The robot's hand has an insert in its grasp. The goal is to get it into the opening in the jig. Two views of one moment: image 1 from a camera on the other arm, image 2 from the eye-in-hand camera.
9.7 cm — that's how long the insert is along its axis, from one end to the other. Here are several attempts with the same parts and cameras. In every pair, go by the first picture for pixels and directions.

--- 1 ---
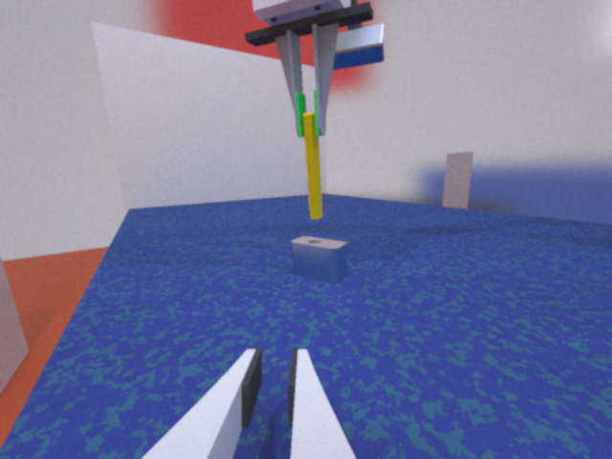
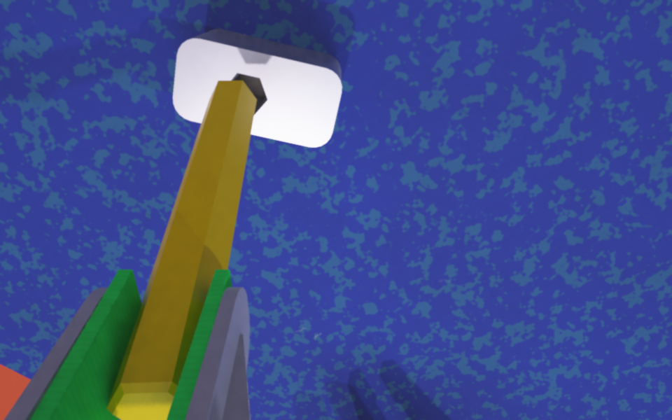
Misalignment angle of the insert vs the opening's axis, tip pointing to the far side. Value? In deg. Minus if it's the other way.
+14
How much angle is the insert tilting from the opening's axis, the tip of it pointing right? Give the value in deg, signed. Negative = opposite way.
+2
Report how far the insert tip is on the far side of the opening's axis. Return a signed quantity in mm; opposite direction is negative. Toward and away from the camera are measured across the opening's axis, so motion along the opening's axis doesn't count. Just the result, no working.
+4
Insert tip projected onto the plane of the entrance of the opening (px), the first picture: (316, 240)

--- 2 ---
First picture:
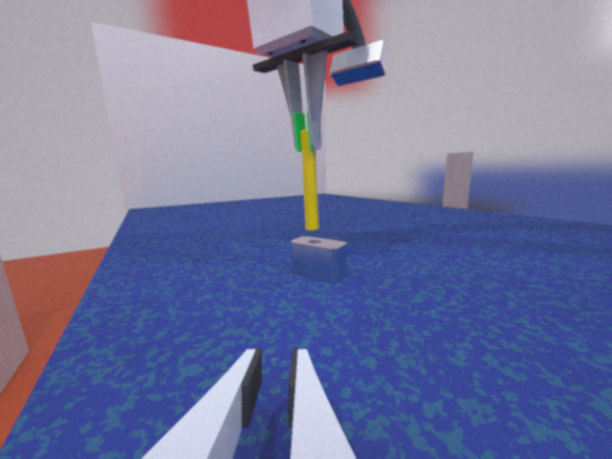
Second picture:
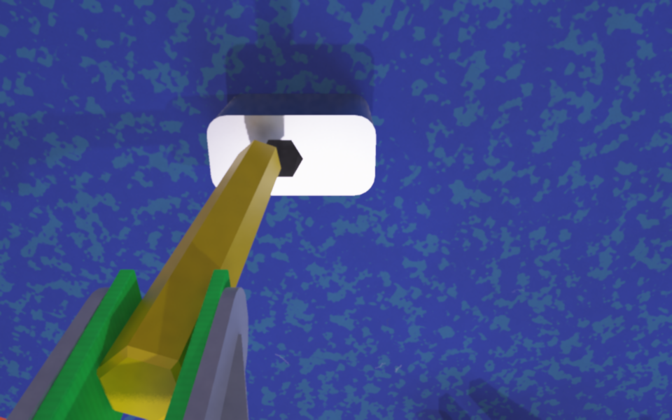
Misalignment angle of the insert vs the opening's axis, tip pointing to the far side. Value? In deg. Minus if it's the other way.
-1
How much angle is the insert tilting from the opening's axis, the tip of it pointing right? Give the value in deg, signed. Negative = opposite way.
+1
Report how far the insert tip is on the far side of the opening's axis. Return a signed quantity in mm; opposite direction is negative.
+6
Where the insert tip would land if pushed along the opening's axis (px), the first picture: (312, 240)

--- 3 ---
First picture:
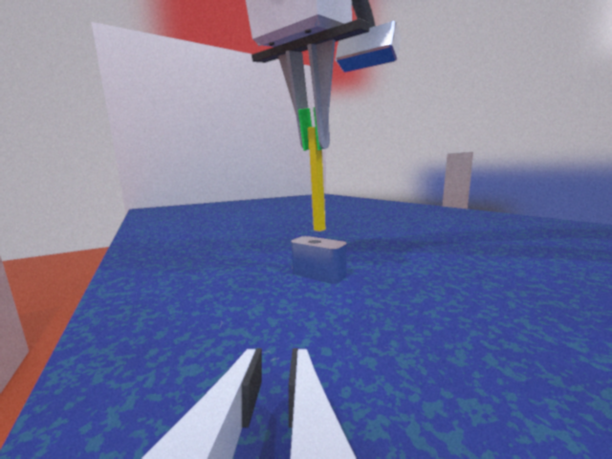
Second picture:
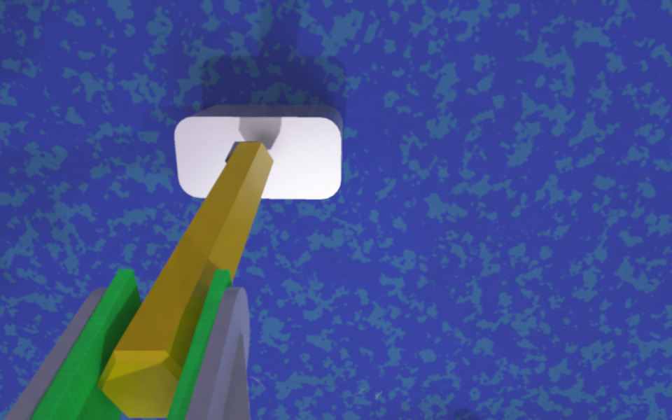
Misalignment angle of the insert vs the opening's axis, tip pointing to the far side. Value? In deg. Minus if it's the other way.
+6
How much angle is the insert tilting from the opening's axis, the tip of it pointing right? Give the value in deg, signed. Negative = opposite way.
+2
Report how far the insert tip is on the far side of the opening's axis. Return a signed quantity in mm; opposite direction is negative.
0
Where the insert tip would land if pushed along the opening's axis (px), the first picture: (319, 241)

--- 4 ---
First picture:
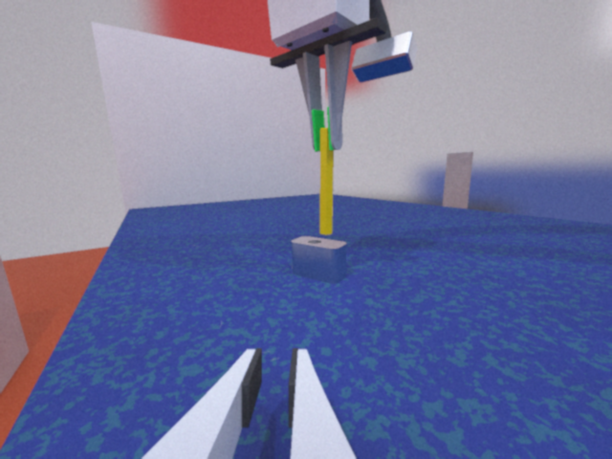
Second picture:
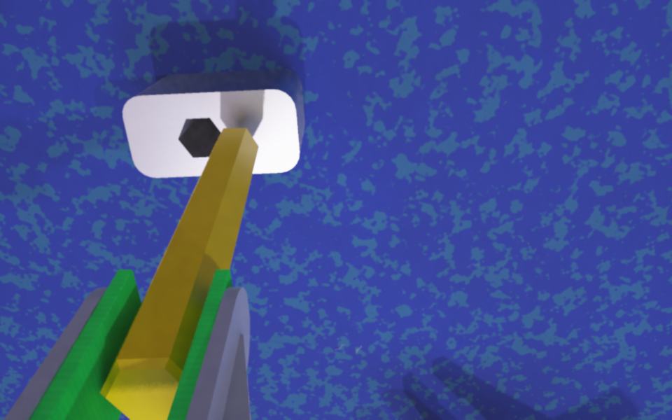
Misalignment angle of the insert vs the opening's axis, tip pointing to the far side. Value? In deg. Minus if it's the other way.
+3
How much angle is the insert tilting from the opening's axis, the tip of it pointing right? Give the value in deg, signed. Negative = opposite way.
-1
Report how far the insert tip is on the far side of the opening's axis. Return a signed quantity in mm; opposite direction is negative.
-7
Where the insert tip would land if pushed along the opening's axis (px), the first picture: (326, 243)

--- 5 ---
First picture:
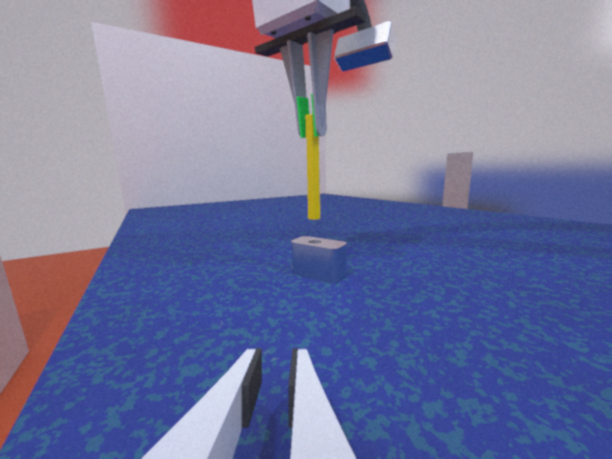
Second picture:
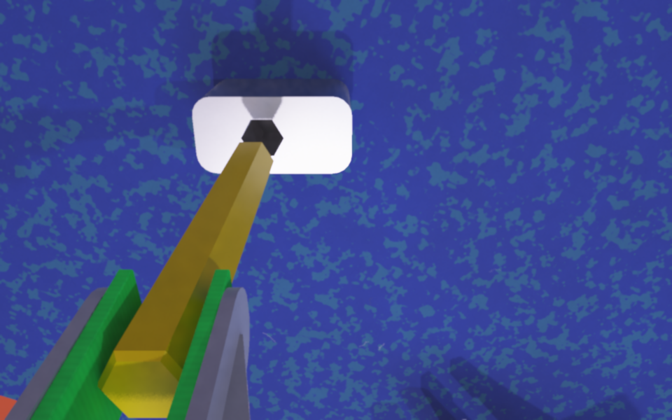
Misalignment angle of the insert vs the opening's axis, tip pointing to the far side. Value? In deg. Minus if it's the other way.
0
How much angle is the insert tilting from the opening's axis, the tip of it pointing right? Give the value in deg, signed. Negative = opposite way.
0
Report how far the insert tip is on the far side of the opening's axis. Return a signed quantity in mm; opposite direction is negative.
0
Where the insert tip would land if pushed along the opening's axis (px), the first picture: (314, 241)
